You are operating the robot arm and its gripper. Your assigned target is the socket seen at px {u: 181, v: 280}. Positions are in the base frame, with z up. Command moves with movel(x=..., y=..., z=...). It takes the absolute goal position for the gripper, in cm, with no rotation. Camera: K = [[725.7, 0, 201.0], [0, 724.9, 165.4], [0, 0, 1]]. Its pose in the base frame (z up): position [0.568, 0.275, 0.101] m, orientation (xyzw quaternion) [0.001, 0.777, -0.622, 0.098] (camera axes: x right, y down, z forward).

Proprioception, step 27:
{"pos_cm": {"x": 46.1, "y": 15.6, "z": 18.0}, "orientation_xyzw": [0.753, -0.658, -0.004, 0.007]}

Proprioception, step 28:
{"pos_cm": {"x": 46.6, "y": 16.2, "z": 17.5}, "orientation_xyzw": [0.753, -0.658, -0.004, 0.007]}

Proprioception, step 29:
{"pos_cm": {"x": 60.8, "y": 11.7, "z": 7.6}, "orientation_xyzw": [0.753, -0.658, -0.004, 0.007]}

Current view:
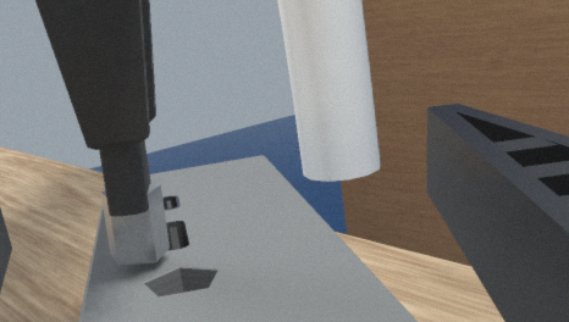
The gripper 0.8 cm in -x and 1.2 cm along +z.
movel(x=60.0, y=11.7, z=8.8)
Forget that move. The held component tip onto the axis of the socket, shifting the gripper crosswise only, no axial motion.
movel(x=59.7, y=12.9, z=7.6)
